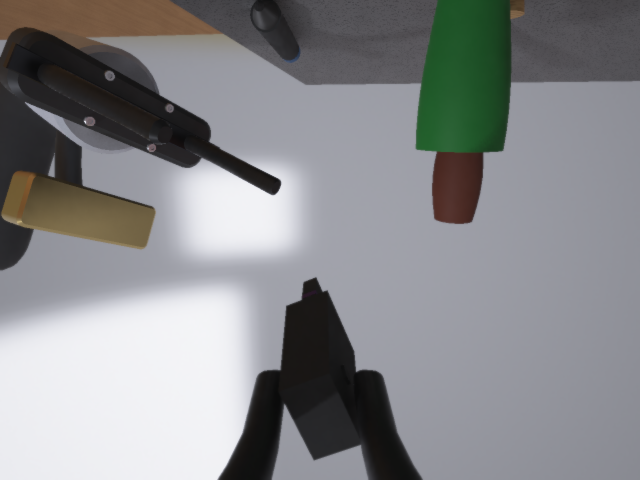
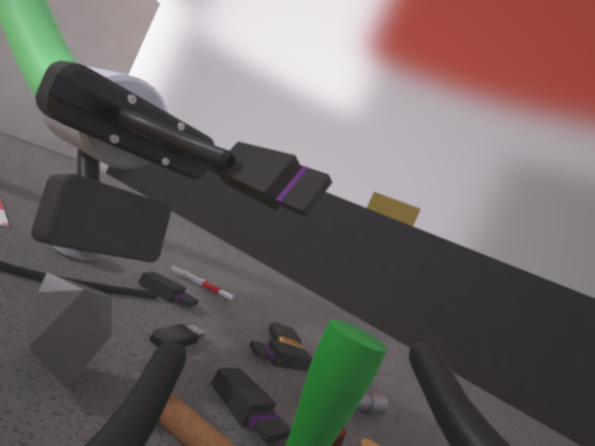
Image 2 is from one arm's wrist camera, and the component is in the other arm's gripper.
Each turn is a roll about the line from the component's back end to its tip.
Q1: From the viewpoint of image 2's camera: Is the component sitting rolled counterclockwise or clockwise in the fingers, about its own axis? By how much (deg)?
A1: 22.4° clockwise

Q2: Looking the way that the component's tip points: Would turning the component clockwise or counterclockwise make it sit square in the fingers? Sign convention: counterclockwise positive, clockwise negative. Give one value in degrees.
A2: -22.4
